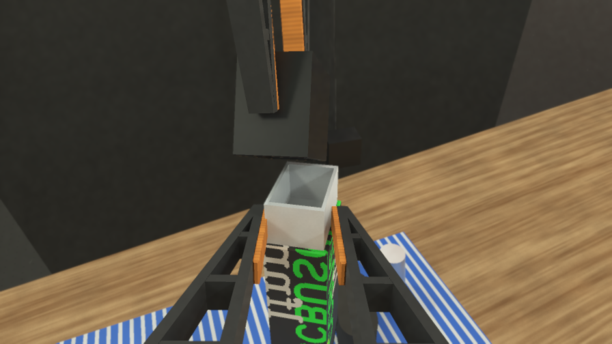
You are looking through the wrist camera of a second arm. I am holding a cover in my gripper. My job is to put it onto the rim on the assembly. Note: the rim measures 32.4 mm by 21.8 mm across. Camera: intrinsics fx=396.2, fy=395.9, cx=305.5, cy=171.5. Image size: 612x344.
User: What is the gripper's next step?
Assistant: Swing the cover's rear end 4.6° to the left and 29.5° nearer to the camera, pivoting on its leading end. Move the cover 7 mm to the right and 2 mm nearer to the camera. Then push it straight on.
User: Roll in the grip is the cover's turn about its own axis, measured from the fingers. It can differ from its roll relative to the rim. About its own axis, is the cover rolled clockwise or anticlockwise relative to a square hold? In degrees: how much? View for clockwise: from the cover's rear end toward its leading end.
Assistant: 0.0°
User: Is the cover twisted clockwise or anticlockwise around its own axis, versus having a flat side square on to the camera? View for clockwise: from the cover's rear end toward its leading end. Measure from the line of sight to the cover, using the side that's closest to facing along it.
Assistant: Clockwise
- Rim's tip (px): x=303, y=183
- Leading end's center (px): x=284, y=158
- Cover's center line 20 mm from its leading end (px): x=286, y=105
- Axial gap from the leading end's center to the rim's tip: 10 mm
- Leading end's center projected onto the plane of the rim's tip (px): x=285, y=181
